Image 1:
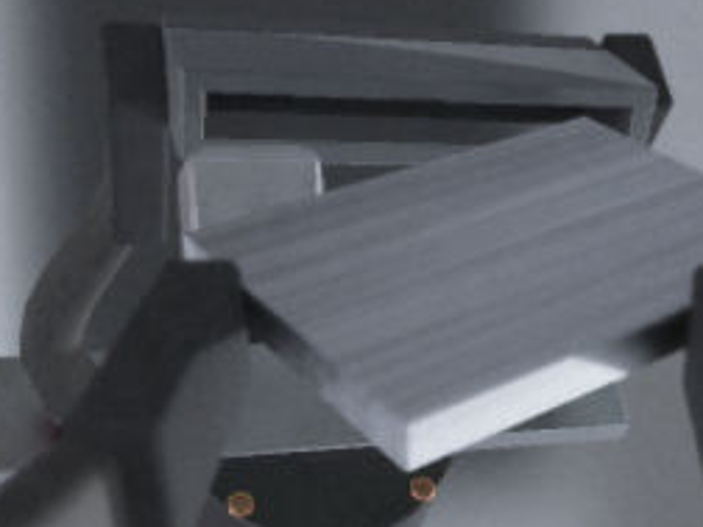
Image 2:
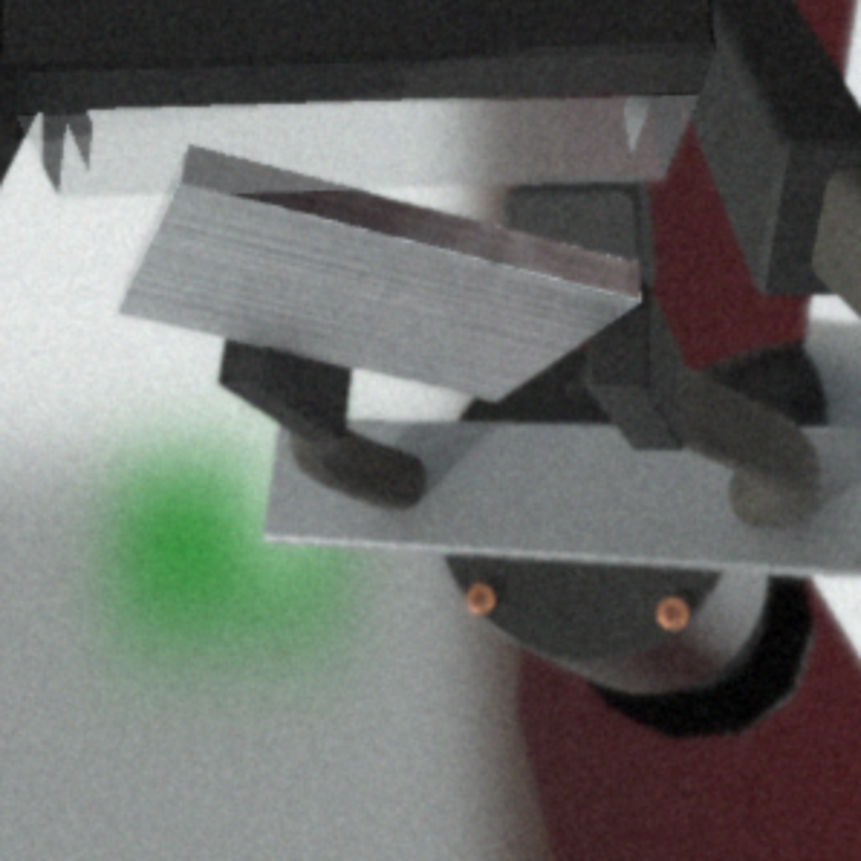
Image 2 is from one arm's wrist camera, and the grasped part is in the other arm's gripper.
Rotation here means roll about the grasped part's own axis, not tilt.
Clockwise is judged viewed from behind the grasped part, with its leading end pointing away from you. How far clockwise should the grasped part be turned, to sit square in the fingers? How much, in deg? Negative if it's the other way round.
-2

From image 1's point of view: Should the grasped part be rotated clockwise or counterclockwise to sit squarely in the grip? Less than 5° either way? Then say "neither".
neither

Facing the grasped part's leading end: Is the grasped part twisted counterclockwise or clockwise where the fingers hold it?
counterclockwise
